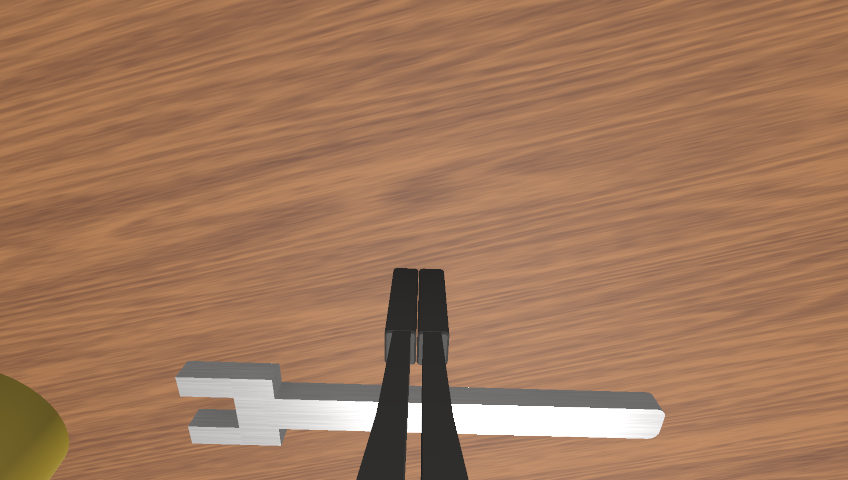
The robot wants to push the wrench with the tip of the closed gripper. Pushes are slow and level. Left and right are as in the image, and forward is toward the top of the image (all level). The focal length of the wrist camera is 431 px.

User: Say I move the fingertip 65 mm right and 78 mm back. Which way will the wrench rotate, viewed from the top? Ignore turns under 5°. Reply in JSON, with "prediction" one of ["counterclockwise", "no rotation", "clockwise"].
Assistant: {"prediction": "clockwise"}
